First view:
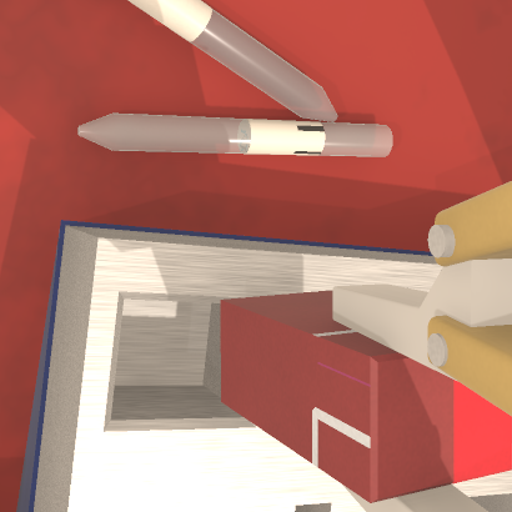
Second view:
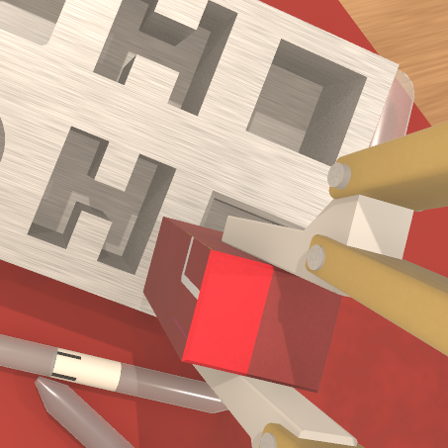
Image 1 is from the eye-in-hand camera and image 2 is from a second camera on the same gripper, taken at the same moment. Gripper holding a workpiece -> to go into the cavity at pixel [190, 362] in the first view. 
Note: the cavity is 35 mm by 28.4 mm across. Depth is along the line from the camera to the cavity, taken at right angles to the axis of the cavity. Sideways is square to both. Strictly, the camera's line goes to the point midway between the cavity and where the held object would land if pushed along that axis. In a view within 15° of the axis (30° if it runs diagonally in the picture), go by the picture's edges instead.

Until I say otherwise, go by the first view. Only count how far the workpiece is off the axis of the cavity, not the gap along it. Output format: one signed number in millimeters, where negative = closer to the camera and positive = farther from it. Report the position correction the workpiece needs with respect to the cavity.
-13.0
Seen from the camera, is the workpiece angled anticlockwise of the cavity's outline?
Yes
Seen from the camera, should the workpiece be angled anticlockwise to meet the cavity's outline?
No
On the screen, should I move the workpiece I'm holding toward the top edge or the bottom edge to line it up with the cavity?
bottom
